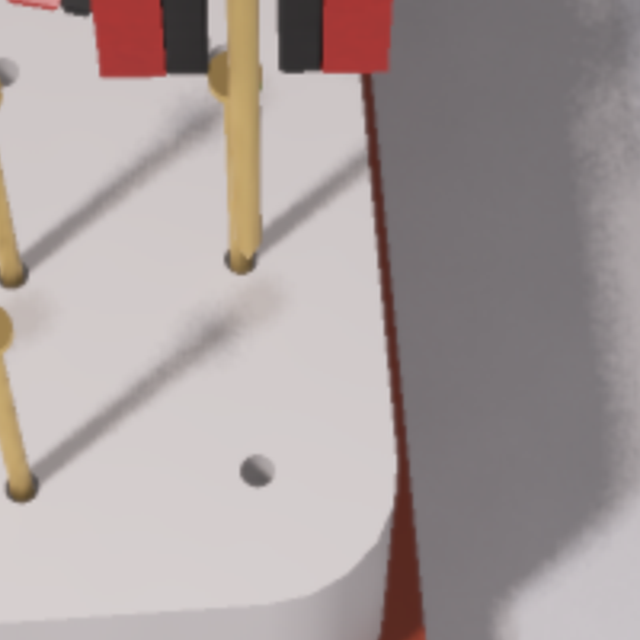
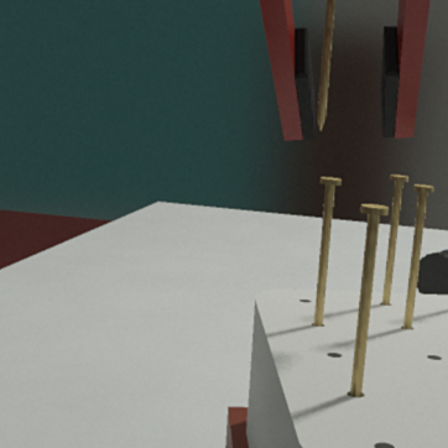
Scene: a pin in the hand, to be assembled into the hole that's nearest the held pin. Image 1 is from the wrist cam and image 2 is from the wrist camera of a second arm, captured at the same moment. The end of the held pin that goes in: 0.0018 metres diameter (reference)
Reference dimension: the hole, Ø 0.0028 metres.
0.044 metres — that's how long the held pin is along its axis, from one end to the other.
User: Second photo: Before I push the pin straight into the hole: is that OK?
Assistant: Yes. It's lined up and straight, so slide it straight in.
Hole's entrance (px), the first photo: (257, 471)
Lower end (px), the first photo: (248, 257)
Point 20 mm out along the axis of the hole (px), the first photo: (254, 364)
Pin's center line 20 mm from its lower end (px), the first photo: (244, 102)
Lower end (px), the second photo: (320, 130)
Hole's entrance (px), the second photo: (305, 300)
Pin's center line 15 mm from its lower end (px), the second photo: (326, 56)
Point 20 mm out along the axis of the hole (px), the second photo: (312, 210)
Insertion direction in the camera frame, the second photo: [-0.10, 0.97, 0.24]
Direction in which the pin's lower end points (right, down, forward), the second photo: [-0.10, 0.97, 0.24]
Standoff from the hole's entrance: 37 mm
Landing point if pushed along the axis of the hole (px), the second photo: (306, 300)
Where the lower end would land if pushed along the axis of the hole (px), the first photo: (254, 471)
